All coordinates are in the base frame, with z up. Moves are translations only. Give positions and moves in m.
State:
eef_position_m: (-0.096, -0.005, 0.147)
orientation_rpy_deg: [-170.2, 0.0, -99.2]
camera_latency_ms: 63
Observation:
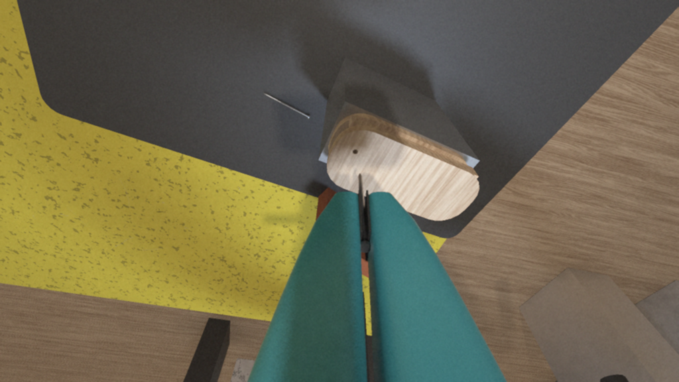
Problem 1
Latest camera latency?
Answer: 63 ms
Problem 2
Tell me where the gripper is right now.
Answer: (-0.096, -0.005, 0.147)
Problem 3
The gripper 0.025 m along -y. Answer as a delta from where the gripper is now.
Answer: (0.000, -0.025, 0.000)
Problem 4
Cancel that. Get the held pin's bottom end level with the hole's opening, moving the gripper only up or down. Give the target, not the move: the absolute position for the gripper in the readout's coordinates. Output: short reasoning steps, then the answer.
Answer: Now at (-0.096, -0.005, 0.147)
Move by (0.000, 0.000, -0.016)
x: -0.096 + 0.000 = -0.096
y: -0.005 + 0.000 = -0.005
z: 0.147 - 0.016 = 0.131
Answer: (-0.096, -0.005, 0.131)
